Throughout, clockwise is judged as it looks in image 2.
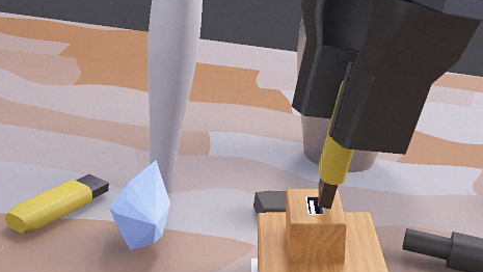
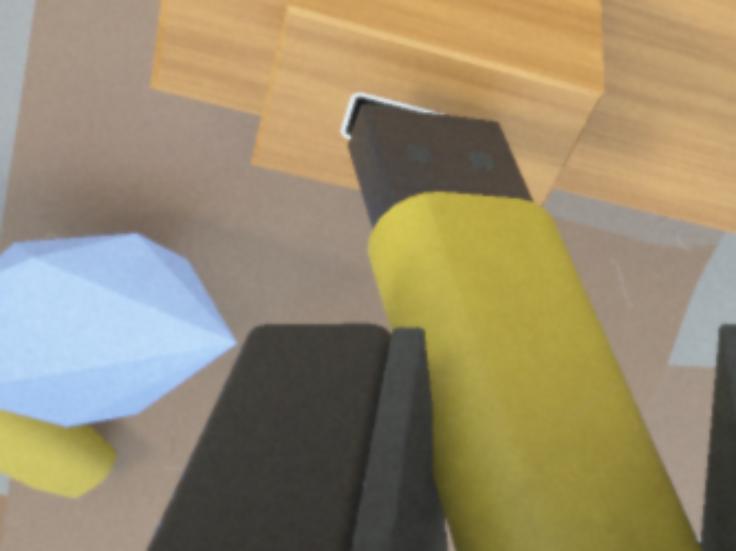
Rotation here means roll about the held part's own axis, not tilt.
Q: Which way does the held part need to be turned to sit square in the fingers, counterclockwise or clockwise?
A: counterclockwise

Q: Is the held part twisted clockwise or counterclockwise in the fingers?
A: clockwise
